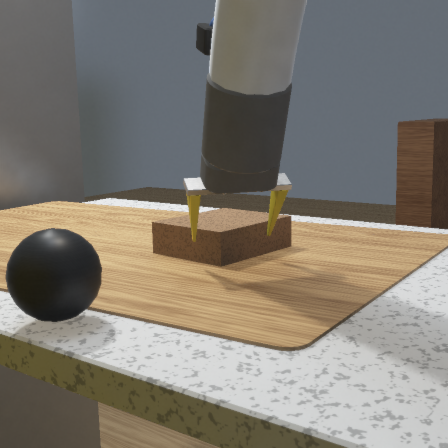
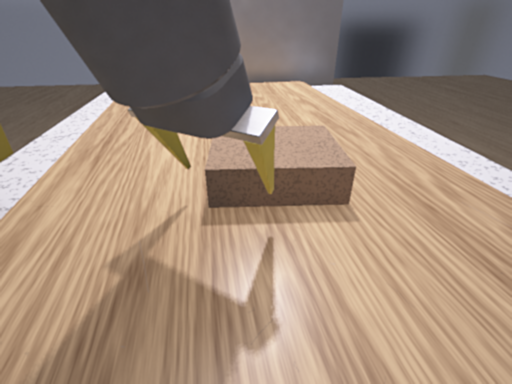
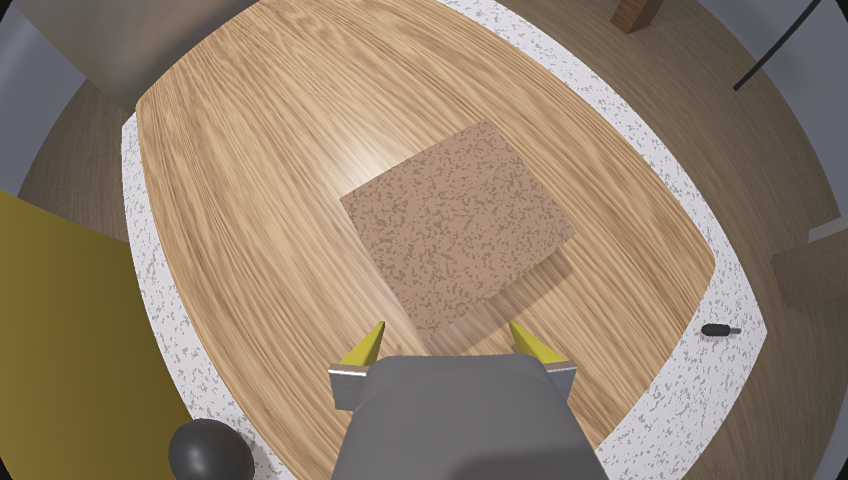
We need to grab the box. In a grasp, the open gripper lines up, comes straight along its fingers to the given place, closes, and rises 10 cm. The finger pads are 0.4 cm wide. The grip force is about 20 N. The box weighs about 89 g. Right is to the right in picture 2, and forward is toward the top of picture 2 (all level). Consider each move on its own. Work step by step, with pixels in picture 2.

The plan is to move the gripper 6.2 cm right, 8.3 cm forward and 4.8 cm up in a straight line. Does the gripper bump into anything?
Path of the gripper's tip: (226, 178) to (301, 88)
Height above the table: 2.5 cm to 7.3 cm
Nothing is in the way.
Answer: No

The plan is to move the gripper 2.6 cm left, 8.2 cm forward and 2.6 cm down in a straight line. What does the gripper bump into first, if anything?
Path of the gripper's tip: (226, 178) to (209, 164)
Height above the table: 2.5 cm to -0.1 cm
After 2.1 cm, a finger hits the box at (261, 183).
Answer: The box

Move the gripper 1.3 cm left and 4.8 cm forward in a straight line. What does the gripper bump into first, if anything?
Path of the gripper's tip: (226, 178) to (216, 152)
Height above the table: 2.5 cm to 2.5 cm
After 1.9 cm, a finger hits the box at (263, 175).
Answer: The box

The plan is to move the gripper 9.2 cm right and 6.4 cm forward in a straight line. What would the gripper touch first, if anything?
Path of the gripper's tip: (226, 178) to (332, 146)
Height above the table: 2.5 cm to 2.5 cm
After 1.6 cm, a finger hits the box at (209, 160).
Answer: The box
